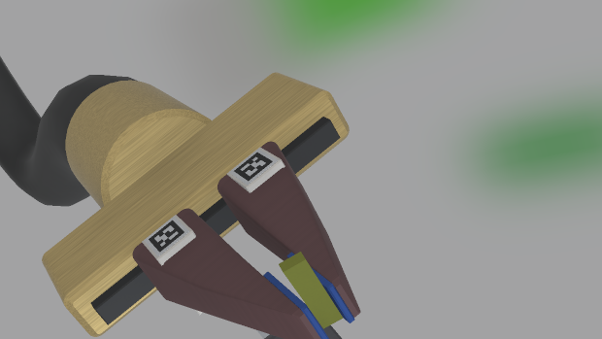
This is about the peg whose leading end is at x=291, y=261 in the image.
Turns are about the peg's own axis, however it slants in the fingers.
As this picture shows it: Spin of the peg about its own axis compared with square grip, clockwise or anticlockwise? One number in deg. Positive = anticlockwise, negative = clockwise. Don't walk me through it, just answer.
-13.3
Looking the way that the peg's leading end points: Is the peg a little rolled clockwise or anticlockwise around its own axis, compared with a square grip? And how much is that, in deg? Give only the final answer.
Anticlockwise, 13.3°
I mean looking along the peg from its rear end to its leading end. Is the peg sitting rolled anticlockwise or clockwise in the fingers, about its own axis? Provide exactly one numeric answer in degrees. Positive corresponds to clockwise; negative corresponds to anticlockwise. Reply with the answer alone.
-13.3
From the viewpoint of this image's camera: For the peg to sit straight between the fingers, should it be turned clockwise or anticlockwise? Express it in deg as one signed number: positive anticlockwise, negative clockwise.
+13.3
